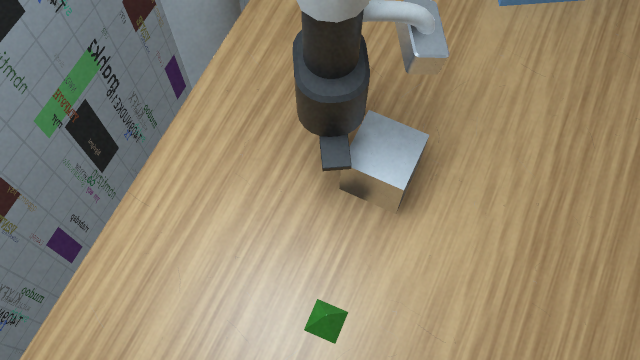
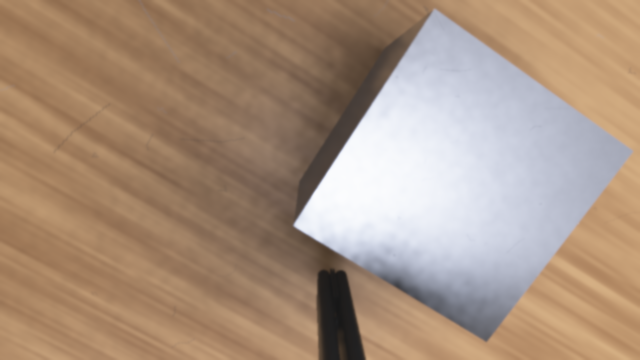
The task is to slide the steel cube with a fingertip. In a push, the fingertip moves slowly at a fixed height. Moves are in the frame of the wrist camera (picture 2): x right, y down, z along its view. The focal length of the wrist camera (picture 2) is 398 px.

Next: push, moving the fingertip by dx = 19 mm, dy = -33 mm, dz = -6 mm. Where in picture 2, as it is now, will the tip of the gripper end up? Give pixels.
[385, 197]

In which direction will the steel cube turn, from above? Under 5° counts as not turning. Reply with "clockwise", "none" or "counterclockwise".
none

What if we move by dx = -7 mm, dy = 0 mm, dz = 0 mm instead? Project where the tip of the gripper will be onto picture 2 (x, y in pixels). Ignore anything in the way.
[313, 288]
